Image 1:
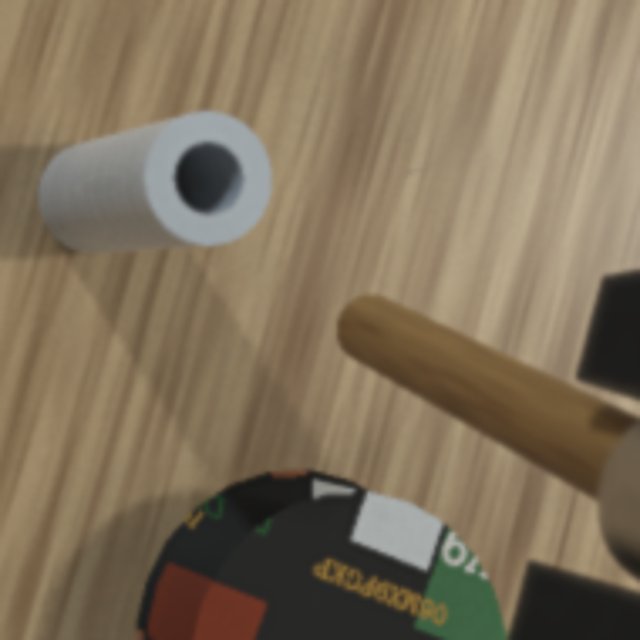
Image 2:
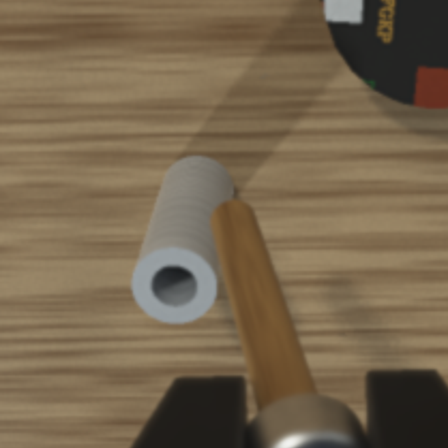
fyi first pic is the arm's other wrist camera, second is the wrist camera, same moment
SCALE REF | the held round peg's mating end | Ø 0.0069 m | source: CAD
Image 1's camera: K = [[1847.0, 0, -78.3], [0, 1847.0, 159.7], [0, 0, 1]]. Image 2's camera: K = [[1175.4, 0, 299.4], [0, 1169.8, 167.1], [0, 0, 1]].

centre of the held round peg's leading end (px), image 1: [369, 328]
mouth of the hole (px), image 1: [208, 178]
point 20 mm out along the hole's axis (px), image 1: [285, 165]
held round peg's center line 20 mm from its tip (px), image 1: [454, 373]
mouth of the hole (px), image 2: [174, 286]
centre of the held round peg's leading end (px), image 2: [233, 220]
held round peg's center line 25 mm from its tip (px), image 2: [257, 300]
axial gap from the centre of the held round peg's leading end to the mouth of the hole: 10.9 mm
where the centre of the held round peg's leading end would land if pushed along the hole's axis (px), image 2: [237, 192]
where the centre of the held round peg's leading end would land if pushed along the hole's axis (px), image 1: [323, 326]
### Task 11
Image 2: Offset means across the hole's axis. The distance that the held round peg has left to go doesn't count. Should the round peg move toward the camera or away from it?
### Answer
away
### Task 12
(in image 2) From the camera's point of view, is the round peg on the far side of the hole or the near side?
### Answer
The near side
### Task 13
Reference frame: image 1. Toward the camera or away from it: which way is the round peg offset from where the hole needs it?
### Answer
Away
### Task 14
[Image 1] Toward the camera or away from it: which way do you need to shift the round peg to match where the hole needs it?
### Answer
Toward
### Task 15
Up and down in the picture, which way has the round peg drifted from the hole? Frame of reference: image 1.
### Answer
Down
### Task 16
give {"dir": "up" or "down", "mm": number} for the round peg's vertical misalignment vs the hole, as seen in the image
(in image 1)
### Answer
{"dir": "down", "mm": 16.0}
